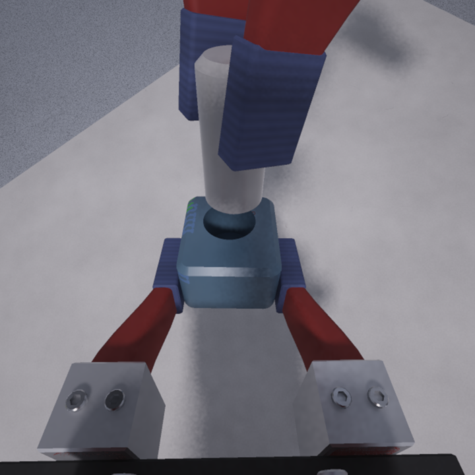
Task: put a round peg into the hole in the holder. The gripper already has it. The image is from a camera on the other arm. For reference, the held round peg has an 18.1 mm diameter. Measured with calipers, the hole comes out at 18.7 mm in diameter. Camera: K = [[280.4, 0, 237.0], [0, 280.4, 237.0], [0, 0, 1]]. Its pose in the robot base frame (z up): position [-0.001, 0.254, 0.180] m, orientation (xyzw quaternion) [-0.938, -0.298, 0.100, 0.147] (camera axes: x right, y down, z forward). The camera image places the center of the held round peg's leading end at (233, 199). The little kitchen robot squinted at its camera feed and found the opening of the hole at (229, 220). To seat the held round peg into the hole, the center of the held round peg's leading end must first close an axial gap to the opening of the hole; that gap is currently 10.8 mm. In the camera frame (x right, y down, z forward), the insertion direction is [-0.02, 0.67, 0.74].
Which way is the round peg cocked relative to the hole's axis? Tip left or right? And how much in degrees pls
0 deg
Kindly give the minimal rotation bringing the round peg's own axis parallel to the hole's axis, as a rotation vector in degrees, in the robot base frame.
[0, 0, 0]
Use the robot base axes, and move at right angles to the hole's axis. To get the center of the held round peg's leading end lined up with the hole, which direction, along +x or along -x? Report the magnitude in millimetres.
1.9 mm -x
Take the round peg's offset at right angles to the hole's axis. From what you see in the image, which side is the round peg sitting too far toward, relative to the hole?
The right
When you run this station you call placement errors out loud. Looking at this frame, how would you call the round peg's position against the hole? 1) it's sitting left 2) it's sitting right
2
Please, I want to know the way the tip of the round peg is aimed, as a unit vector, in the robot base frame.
[0.13, -0.38, -0.92]
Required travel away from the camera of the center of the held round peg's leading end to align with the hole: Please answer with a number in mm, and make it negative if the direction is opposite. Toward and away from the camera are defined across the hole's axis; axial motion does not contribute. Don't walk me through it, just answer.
1.3
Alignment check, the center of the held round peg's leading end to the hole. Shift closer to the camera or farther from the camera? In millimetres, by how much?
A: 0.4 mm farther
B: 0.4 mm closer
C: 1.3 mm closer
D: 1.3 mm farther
D
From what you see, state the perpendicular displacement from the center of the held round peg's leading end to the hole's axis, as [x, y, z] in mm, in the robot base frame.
[-1.9, 0.1, -0.3]
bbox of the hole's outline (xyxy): [203, 203, 255, 239]
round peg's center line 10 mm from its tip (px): (233, 173)
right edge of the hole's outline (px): (255, 220)
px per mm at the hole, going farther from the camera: 2.0
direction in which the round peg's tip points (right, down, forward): [-0.02, 0.67, 0.74]
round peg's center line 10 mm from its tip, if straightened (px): (233, 173)
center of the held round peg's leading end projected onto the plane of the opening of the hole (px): (233, 222)
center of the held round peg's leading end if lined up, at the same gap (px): (229, 196)
